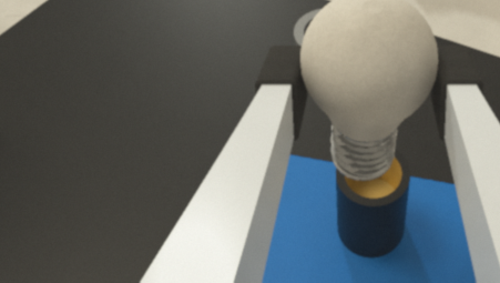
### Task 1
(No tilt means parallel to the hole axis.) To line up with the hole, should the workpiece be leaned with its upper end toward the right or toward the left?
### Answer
Its upper end should be leaned toward the left.
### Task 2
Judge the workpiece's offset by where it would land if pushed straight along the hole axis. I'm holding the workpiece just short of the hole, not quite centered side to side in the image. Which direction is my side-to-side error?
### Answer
Leftward.
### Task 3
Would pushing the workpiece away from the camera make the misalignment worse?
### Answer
No
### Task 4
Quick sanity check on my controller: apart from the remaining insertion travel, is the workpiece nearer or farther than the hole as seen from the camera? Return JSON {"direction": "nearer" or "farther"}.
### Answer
{"direction": "nearer"}
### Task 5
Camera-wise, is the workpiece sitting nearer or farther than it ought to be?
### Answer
nearer
